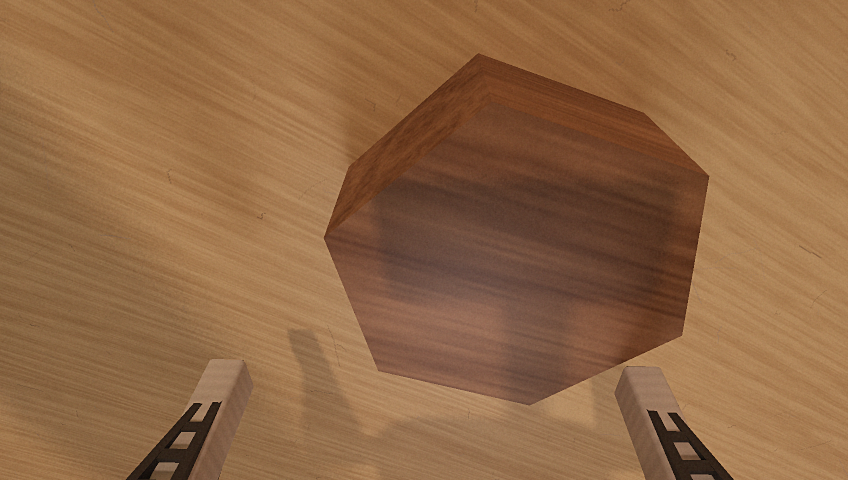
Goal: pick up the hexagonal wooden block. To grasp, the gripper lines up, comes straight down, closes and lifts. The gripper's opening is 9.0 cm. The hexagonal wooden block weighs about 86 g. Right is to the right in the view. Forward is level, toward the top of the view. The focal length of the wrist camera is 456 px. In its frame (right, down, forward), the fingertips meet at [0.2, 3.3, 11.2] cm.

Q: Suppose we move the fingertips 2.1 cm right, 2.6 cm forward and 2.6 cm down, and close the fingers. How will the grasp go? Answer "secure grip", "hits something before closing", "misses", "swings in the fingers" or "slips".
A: secure grip

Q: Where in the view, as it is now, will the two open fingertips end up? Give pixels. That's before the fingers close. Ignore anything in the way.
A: [340, 228] and [693, 232]

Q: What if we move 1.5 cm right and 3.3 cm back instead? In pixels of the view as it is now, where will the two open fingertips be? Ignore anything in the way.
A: [326, 447] and [641, 454]
